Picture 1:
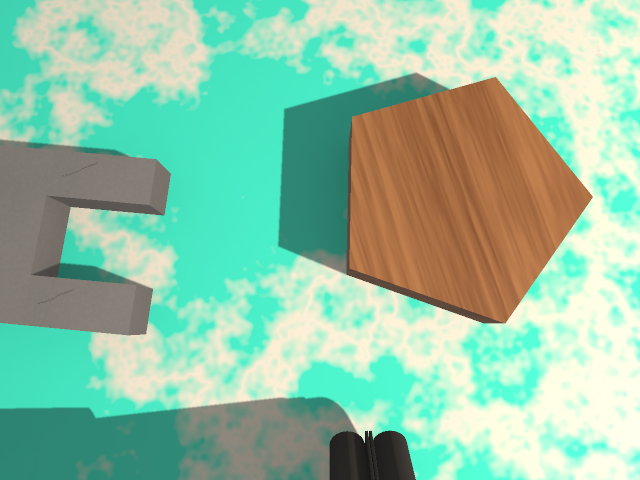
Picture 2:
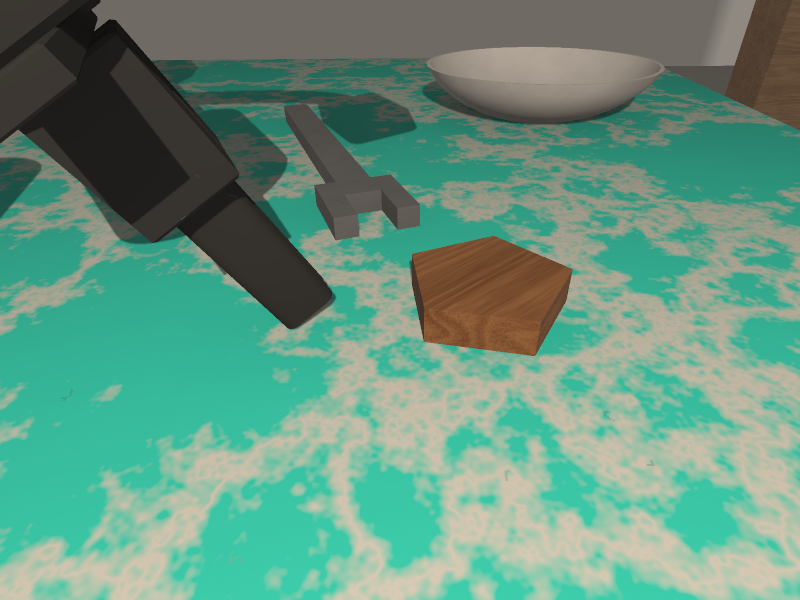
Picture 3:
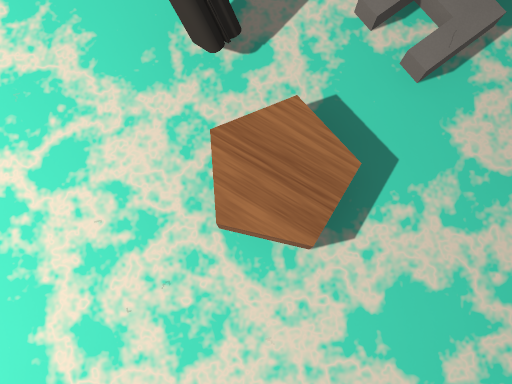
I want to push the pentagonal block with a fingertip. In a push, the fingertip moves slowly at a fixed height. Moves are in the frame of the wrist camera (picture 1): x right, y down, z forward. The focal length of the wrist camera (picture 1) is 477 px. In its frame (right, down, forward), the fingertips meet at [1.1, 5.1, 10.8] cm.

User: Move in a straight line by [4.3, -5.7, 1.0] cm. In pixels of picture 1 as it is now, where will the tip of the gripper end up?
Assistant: [536, 216]

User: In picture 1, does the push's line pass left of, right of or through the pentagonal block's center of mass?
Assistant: Right of it

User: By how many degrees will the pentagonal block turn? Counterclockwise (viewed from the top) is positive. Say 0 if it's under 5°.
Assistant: 51
